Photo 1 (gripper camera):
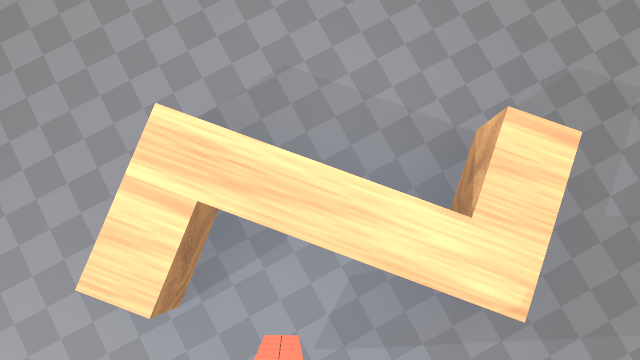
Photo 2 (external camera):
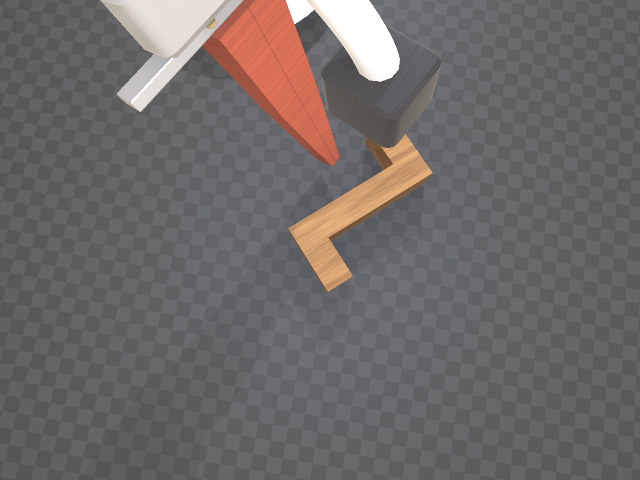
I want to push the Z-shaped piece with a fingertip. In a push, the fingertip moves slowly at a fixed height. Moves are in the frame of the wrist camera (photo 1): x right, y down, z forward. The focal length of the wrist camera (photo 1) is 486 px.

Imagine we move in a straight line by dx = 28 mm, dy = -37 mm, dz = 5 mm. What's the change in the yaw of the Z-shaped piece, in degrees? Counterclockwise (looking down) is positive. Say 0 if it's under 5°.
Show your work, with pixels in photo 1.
The push goes from [282, 355] to [395, 205].
In photo 1, it goes mostly up.
The center of mass is at [332, 212].
The push's line passes right of the center of mass.
Pushing up, right of the center of mass, turns it counterclockwise.
Answer: 19

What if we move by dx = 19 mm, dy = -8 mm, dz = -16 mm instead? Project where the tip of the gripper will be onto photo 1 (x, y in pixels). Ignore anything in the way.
[366, 344]

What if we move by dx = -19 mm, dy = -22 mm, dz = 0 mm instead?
[205, 263]
